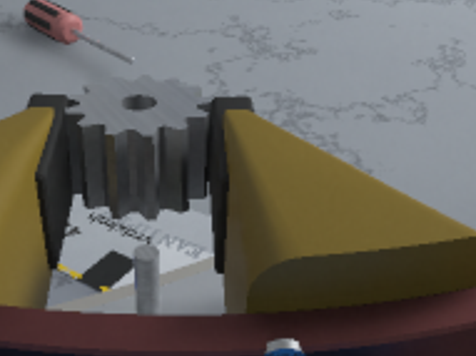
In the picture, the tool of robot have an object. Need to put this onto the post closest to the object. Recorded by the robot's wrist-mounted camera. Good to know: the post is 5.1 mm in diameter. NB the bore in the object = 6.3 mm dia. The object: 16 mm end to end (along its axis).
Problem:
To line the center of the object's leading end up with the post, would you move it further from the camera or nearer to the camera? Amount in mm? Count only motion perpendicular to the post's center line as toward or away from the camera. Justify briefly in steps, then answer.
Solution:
Lower end at [141, 182], post at [146, 252]
Gap along the axis ≈ 20.7 mm
Pushed straight on, it lands at [144, 265]
Its miss has a component of 13.5 px nearer to the camera
Scale that way ≈ 3.21 px/mm
Offset = 13.5 / 3.21 = 4.2 mm
Answer: Further, 4.2 mm
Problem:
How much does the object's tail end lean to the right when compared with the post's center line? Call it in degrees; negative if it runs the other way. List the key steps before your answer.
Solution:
Lower end at [141, 182]
10 mm back along its center line: [139, 133]
If it were straight, that would be at [139, 135]
The difference has a component of 0.5 px to the left
At about 5.82 px/mm, that's 0.5 / 5.82 = 0.1 mm
Its tail end leans asin(0.1 / 10) = 1° that way, so its lower end points to the right
Answer: -1
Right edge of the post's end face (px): [159, 251]
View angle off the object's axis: 58°
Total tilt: 3°
